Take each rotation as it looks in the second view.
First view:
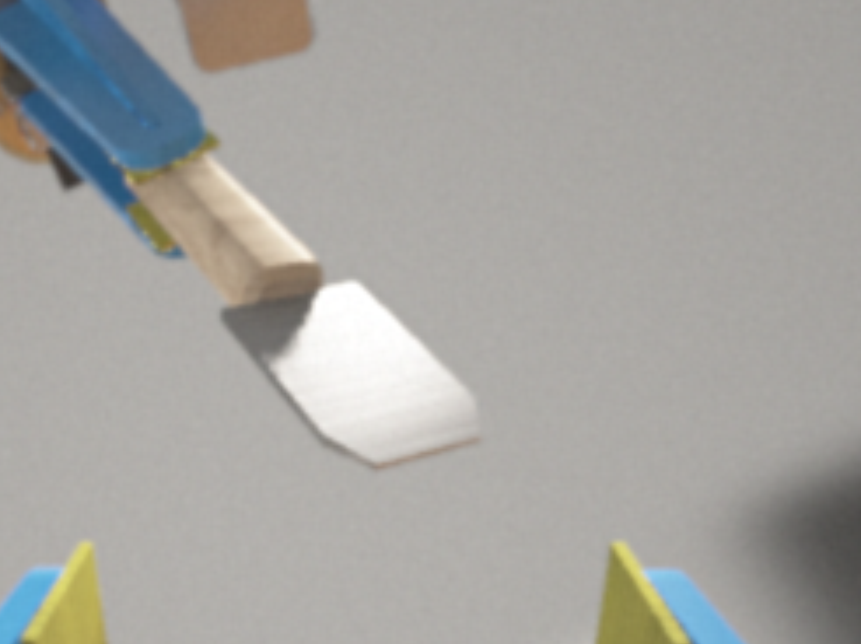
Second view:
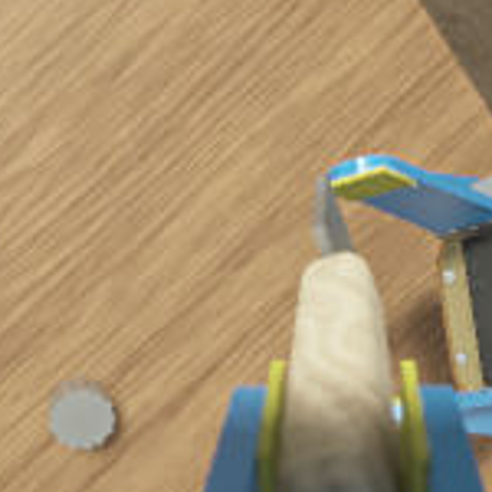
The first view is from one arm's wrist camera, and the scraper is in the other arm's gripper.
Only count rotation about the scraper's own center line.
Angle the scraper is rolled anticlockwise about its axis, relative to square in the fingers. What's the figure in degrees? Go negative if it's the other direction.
18.7
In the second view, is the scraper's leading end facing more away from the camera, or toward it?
away
